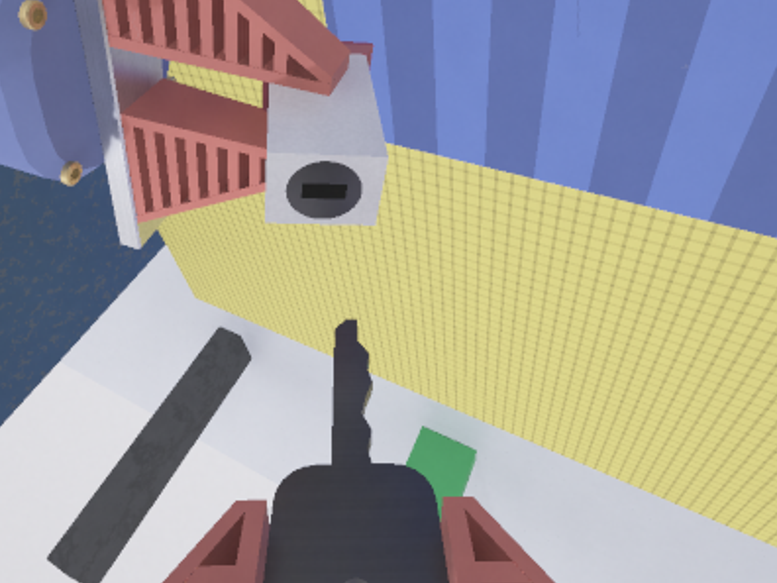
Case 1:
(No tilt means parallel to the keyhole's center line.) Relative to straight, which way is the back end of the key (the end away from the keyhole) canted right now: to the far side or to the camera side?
Camera side
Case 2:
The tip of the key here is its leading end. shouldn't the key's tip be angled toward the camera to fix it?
yes
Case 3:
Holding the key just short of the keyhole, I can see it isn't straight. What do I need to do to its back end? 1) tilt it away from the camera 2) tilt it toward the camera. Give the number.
1
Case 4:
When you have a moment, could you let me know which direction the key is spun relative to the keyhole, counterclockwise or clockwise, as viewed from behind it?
Counterclockwise
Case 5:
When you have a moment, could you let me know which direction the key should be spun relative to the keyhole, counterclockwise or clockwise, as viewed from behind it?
Clockwise
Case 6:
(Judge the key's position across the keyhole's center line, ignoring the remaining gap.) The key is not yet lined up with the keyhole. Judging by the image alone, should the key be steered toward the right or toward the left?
Toward the left
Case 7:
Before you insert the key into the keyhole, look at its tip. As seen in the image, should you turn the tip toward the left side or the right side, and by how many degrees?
The left side, 3.6 degrees
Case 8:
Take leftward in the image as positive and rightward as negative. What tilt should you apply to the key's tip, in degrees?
3.6°
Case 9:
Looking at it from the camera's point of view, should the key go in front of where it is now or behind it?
front
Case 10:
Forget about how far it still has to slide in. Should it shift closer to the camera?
Yes
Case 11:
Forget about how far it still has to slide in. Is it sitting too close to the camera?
No
